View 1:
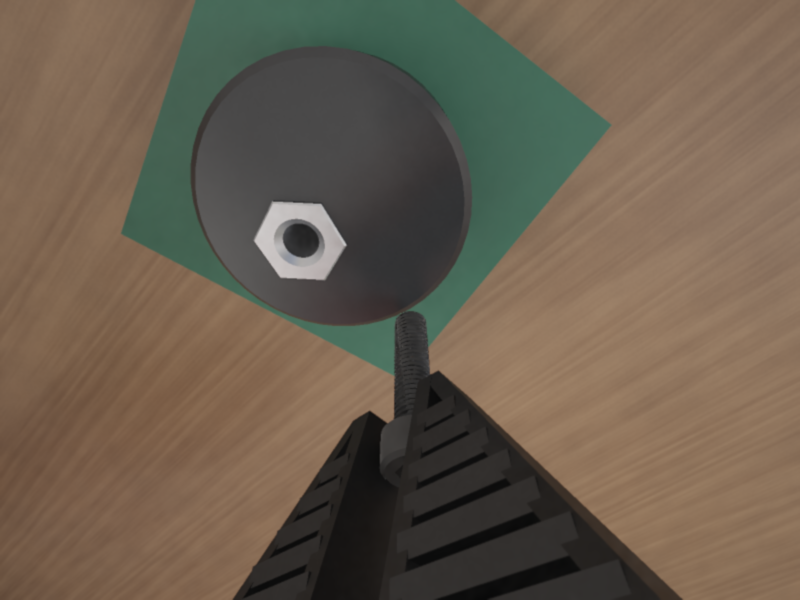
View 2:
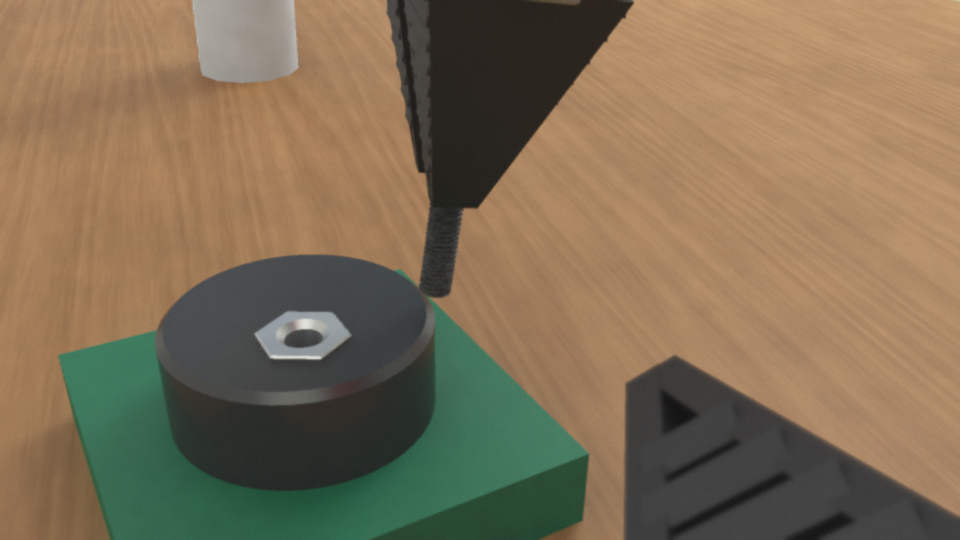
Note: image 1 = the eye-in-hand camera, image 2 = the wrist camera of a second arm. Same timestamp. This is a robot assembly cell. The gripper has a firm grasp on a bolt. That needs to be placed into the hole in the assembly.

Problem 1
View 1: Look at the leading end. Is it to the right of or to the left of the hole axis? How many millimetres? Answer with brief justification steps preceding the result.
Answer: Leading end at x=410, y=322, hole at x=299, y=243
Gap along the axis ≈ 3.5 mm
Pushed straight in, it lands at x=410, y=315
Its miss has a component of 126.3 px right
Scale that way ≈ 4.09 px/mm
Offset = 126.3 / 4.09 = 30.9 mm
Answer: Right, 30.9 mm

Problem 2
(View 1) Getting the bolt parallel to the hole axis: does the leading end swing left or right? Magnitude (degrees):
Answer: Right, 4°

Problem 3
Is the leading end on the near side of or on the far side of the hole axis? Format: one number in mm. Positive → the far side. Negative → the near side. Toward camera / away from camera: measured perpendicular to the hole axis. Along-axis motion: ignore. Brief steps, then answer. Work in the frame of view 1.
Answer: View 1: leading end at x=410, y=322, hole at x=299, y=243
View 2: leading end at x=434, y=289, hole at x=302, y=333
Let g be the gap along the axis, d the offset away from view 1's camera, and s the offset to the right in view 1
s ≈ 30.9 mm
In view 1 it looks 1.4 mm out along the axis: 0.44 g + 0.85 d - 0.3 s = 1.4
In view 2 it looks 7.2 mm out along the axis: 0.84 g - 0.45 d + 0.3 s = 7.2
Solving: g = 3.3 mm, d = 10.8 mm
Answer: +10.8

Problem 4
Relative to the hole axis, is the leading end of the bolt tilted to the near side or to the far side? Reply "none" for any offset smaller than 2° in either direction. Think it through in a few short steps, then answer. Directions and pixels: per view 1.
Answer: Leading end at x=410, y=322
20 mm back along its center line: x=412, y=382
If it were straight, that would be at x=409, y=373
The difference has a component of 8.4 px to the far side
At about 3.84 px/mm, that's 8.4 / 3.84 = 2.2 mm
Its tail end leans asin(2.2 / 20) = 6° that way, so its leading end points to the near side
Answer: Near side

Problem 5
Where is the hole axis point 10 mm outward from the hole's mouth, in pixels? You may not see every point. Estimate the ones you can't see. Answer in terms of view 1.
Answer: x=288, y=260

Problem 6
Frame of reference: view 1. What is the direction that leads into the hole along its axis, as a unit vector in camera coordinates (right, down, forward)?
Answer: [0.04, -0.48, 0.87]

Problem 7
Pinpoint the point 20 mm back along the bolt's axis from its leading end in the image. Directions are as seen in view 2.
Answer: x=445, y=216

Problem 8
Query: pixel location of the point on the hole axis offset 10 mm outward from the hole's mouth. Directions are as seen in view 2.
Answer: x=299, y=295

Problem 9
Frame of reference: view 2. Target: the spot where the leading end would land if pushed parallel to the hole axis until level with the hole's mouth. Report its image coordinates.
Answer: x=434, y=302
